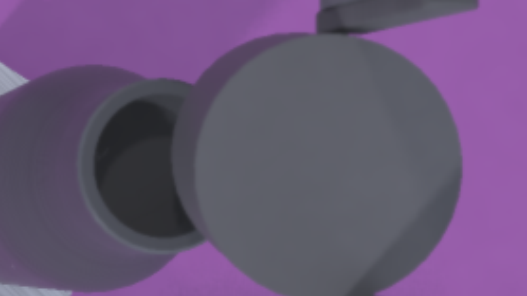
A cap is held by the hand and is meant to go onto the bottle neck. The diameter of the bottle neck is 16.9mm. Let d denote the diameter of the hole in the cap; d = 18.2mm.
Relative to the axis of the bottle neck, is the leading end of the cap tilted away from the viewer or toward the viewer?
away
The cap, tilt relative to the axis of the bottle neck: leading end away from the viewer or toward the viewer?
away
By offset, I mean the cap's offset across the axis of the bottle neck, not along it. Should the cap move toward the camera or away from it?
toward
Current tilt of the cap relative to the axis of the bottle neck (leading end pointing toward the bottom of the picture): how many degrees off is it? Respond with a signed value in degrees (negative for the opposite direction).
-5.8
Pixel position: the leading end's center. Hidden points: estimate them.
(291, 153)
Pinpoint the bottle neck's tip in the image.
(163, 165)
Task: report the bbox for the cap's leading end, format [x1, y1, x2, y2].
[171, 33, 410, 272]
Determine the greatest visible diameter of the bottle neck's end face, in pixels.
176
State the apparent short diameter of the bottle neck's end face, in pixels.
169
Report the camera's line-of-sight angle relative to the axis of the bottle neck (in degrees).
15.5
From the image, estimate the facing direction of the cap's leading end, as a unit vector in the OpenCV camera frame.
[-0.04, -0.08, 1.00]
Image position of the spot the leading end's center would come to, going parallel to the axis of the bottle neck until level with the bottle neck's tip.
(282, 154)
